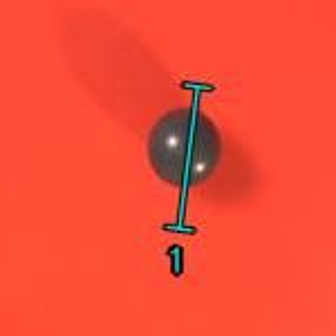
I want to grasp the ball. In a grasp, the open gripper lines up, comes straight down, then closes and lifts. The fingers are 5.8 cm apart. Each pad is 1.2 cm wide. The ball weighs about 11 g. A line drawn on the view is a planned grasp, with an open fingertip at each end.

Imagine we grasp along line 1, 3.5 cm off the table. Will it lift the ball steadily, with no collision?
No
